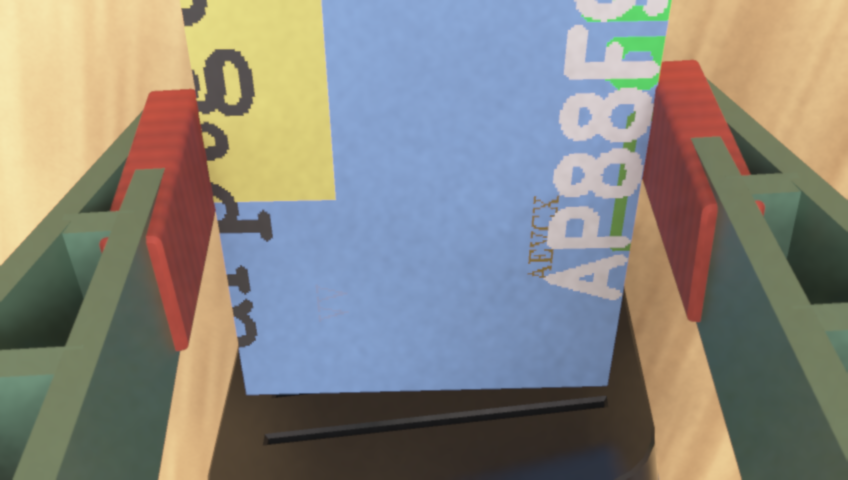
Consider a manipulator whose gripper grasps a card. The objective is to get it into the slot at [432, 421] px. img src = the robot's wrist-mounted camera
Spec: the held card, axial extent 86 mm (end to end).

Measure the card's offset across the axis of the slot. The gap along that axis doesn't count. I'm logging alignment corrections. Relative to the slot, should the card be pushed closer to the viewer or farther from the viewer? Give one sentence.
It should be pushed farther from the viewer.
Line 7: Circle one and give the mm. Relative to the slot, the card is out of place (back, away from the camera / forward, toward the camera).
Forward, toward the camera, 4 mm
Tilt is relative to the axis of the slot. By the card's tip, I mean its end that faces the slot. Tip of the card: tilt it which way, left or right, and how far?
8.7° to the right
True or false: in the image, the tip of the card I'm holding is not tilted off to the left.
False
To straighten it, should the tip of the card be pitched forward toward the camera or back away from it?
The tip should be pitched forward toward the camera.
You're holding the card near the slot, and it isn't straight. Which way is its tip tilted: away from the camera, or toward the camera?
away
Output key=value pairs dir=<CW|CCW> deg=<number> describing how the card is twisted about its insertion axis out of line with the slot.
dir=CCW deg=2.2
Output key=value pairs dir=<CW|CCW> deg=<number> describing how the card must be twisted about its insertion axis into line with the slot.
dir=CW deg=2.2
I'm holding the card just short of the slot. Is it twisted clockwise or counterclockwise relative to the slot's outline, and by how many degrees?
Counterclockwise, 2.2 degrees.
